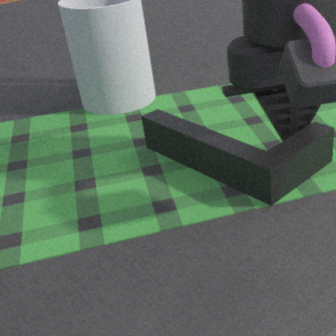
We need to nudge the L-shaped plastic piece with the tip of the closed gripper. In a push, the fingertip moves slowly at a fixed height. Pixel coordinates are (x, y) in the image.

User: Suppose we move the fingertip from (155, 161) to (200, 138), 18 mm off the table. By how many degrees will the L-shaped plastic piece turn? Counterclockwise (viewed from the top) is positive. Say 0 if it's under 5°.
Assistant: -20
